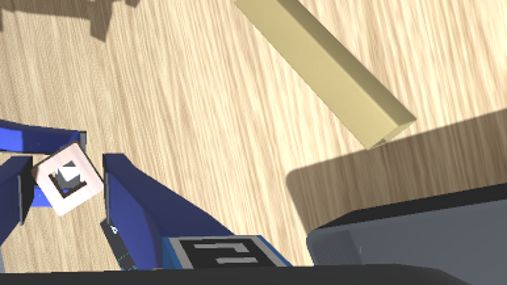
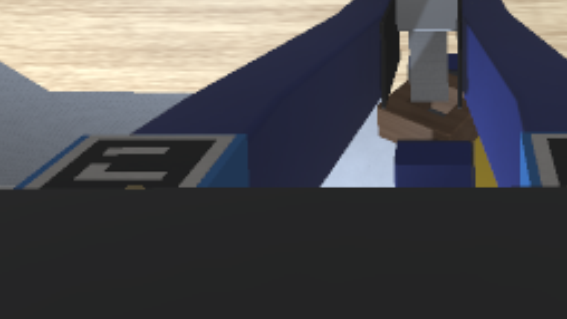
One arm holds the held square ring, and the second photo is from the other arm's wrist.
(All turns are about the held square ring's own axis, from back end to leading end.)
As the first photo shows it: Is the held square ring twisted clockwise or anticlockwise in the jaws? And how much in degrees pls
anticlockwise, 31°
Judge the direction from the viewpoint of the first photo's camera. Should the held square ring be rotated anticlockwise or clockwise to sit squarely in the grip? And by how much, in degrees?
clockwise, 31°
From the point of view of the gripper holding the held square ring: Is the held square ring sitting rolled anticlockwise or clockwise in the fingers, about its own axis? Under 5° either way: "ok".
anticlockwise
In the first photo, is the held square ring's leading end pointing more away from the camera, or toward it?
away
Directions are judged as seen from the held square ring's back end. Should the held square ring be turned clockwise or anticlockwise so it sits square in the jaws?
clockwise
